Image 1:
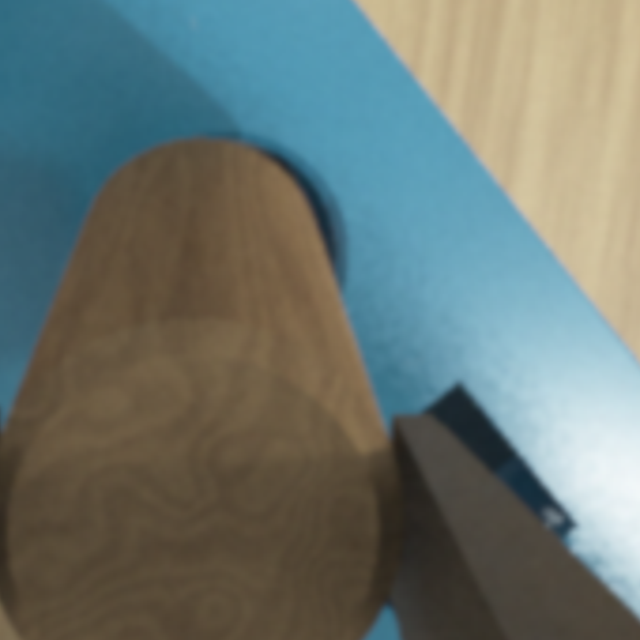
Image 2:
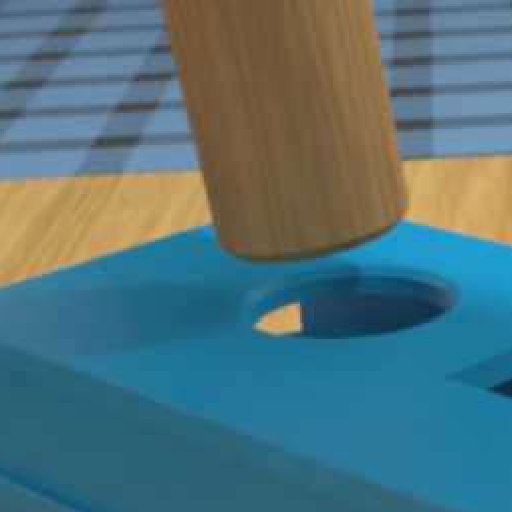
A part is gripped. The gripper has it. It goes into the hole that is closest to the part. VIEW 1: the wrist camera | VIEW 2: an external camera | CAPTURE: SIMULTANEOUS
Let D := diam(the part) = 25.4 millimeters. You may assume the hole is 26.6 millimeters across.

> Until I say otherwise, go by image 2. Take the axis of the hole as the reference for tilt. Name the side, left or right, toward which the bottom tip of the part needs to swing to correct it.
left
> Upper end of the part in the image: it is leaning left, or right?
left
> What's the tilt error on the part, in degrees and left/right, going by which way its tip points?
7° right
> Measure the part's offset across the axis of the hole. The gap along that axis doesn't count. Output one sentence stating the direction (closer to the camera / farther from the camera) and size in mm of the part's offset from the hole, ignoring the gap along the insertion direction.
The part is 2.5 mm farther from the camera.
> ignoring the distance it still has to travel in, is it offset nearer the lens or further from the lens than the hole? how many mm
further from the lens, 2.5 mm
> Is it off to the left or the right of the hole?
left
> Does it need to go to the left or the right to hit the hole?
right
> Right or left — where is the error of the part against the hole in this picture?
Left
